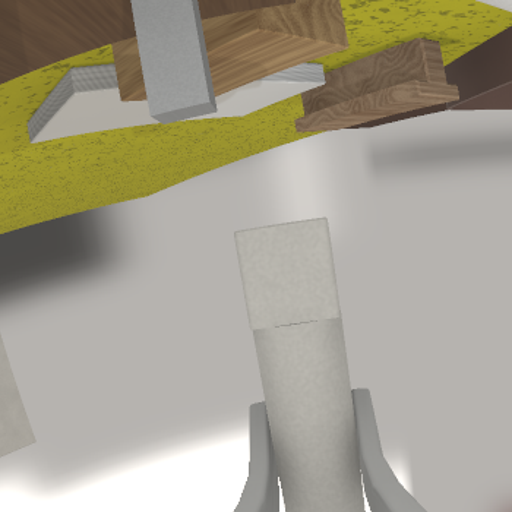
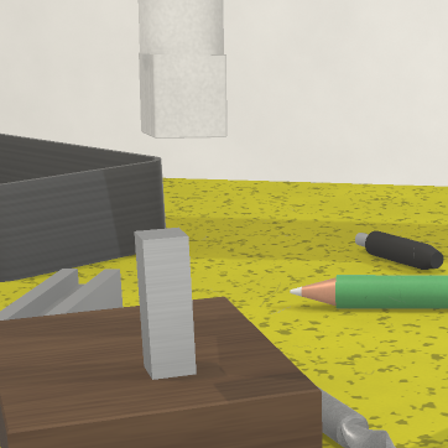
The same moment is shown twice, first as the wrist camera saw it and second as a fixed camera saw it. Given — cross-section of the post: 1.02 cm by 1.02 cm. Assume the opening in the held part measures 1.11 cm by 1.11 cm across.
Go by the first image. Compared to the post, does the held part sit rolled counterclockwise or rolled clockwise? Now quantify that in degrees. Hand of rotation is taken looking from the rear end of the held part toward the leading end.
Counterclockwise, 1°
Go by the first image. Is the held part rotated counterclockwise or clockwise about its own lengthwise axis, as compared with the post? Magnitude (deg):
Counterclockwise, 1°
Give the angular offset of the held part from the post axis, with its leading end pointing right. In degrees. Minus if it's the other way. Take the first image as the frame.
1
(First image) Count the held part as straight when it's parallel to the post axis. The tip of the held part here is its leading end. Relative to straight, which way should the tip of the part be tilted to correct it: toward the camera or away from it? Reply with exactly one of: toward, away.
toward
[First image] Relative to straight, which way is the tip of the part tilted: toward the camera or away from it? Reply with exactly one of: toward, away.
away
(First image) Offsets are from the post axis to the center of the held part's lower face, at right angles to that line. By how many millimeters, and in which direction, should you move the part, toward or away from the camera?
4.7 mm away from the camera
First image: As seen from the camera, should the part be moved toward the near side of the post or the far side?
far
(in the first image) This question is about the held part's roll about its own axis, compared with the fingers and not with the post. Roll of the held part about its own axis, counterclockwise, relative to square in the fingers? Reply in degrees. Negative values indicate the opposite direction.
0
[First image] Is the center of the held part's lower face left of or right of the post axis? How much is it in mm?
Right, 12.8 mm
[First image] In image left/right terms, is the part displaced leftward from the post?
No
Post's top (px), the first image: (185, 113)
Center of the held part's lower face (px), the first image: (281, 224)
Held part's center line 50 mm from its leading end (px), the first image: (322, 486)
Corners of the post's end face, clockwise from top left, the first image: (150, 116), (209, 102), (217, 112), (163, 124)
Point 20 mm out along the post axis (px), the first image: (205, 219)
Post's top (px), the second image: (161, 233)
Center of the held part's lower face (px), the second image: (183, 134)
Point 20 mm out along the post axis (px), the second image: (155, 143)
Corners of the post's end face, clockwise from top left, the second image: (134, 231), (178, 227), (188, 236), (142, 240)
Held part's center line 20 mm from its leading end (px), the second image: (181, 34)
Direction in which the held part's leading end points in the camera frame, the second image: [-0.01, 0.96, 0.28]
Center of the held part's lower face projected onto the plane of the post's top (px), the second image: (189, 244)
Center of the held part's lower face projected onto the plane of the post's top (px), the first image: (258, 94)
